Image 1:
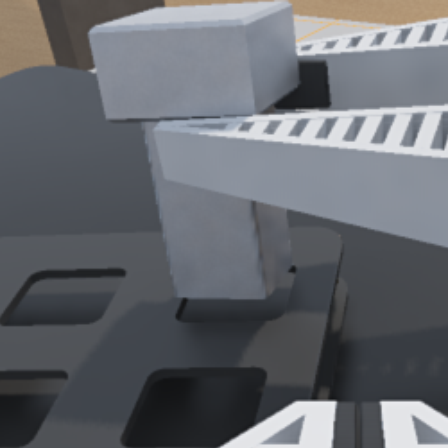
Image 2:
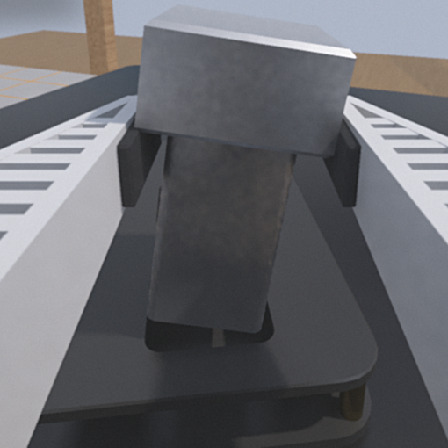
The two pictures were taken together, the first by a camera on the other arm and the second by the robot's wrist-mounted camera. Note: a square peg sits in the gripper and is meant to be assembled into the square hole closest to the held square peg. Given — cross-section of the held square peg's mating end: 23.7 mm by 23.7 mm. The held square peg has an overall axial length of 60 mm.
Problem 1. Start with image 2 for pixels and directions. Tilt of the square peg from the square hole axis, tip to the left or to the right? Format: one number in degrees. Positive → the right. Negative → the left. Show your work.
Tip at (207, 287)
50 mm back along its center line: (241, 73)
If it were straight, that would be at (201, 72)
The difference has a component of 39.9 px to the right
At about 5.18 px/mm, that's 39.9 / 5.18 = 7.7 mm
Its rear end leans asin(7.7 / 50) = 9° that way, so its tip points to the left
Final answer: -9
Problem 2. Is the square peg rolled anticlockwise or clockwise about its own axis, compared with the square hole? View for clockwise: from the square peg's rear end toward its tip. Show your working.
Across its tip, its midline runs from (155, 281) to (259, 294)
Matched to the square hole, that would run from (154, 285) to (258, 290)
So it's rolled about 7° clockwise
Final answer: Clockwise
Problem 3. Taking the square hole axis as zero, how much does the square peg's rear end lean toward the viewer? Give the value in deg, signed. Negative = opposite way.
-1
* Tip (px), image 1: (235, 279)
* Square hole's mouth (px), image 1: (237, 291)
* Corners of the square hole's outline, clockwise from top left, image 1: (197, 265), (298, 262), (282, 320), (171, 322)
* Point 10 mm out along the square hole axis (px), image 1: (230, 255)
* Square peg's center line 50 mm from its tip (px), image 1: (202, 62)
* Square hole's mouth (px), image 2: (207, 300)
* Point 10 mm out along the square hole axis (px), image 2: (206, 263)
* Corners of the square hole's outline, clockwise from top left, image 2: (151, 267), (257, 259), (277, 341), (142, 353)
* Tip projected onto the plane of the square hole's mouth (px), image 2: (207, 300)
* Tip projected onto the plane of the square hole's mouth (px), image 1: (237, 291)
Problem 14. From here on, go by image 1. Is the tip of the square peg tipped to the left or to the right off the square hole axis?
Left
